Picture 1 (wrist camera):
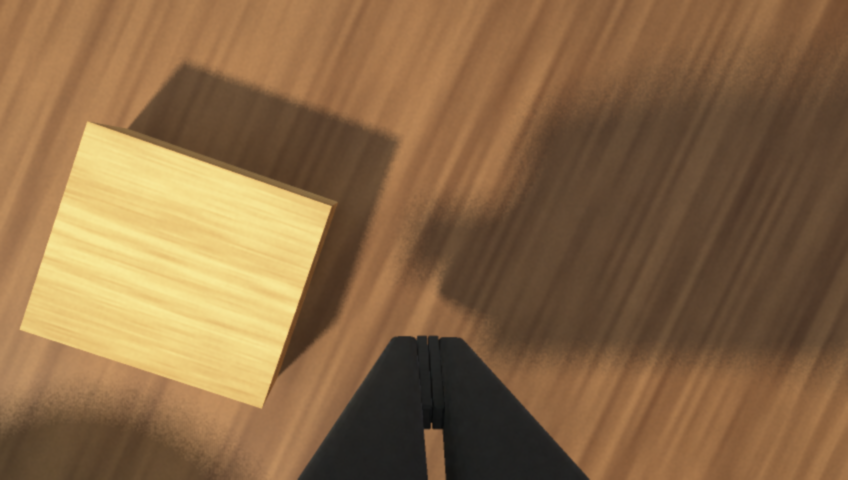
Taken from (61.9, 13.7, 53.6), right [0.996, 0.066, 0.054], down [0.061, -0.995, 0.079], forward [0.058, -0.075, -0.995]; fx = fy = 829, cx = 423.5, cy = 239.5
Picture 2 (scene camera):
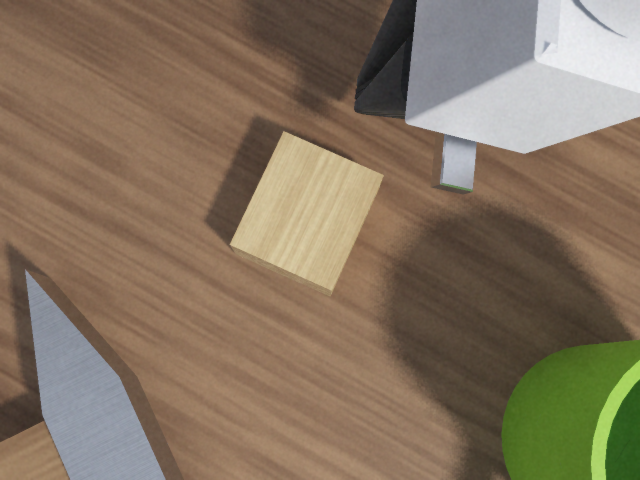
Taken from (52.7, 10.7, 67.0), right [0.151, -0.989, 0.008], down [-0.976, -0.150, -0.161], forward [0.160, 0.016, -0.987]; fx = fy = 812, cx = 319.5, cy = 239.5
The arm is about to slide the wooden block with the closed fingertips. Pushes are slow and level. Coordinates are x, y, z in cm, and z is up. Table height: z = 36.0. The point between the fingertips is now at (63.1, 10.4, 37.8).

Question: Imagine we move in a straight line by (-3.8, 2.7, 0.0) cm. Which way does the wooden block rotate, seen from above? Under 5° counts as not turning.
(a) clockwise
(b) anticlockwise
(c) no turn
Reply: b
